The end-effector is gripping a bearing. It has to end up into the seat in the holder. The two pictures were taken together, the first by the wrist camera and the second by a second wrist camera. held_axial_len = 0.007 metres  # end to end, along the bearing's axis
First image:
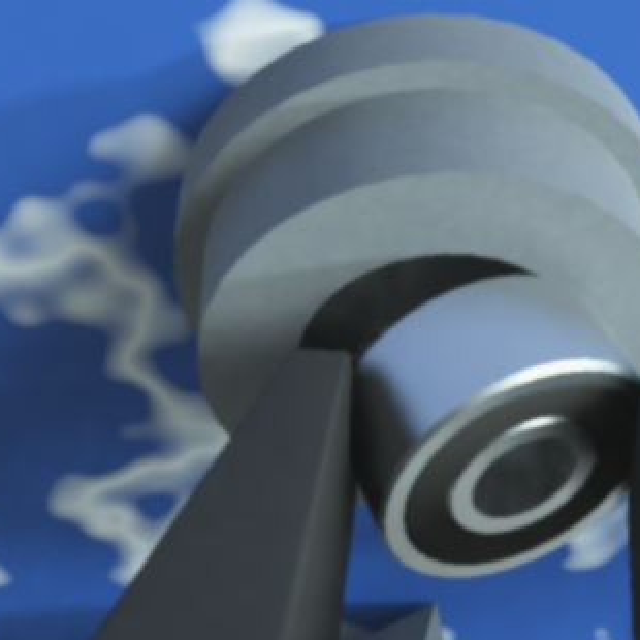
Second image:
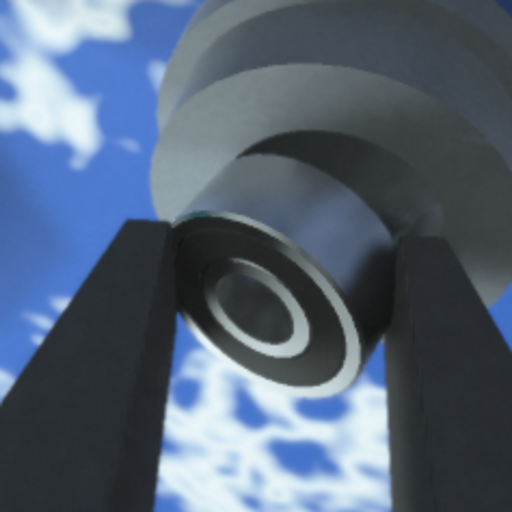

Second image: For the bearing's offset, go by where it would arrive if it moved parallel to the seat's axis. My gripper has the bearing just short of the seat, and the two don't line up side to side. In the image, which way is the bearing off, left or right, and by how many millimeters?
Left, 2 mm
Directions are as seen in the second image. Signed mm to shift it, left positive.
-2 mm
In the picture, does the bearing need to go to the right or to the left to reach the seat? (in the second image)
It needs to go to the right.
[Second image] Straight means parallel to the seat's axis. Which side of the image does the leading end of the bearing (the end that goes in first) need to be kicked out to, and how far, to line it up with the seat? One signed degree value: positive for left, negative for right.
17°
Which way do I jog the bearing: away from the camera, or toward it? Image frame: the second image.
toward
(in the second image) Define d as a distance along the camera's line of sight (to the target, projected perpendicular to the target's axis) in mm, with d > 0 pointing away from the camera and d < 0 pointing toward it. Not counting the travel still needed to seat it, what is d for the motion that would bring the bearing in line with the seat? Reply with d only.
-1
